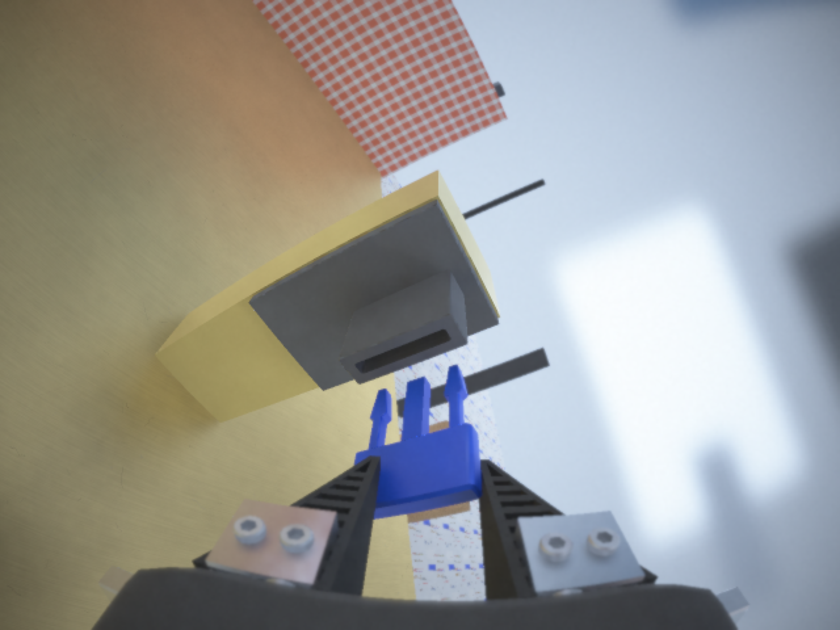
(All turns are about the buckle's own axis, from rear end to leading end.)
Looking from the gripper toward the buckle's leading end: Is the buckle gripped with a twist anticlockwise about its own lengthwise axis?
yes
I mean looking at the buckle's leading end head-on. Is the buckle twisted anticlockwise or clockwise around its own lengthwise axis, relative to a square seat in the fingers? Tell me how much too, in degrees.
clockwise, 27°
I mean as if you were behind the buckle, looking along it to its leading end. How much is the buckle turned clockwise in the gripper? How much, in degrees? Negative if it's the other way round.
-27
